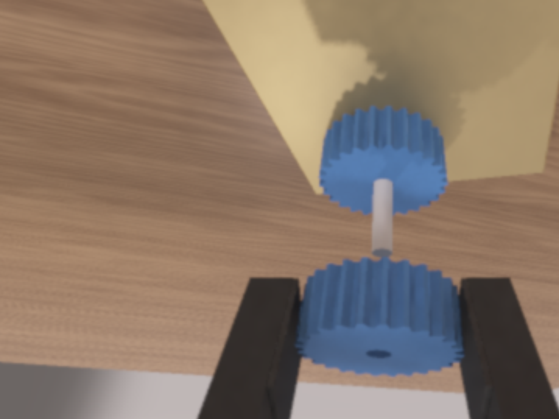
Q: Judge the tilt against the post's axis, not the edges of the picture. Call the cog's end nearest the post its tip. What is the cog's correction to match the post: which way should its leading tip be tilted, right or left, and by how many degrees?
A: Left, 2 degrees
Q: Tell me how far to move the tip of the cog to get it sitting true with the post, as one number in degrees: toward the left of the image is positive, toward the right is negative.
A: 2°
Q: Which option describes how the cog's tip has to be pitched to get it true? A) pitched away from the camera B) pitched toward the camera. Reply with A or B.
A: B
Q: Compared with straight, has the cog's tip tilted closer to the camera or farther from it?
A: Farther from the camera.
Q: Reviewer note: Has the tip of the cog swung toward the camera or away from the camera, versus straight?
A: The tip has swung 3° away from the camera.
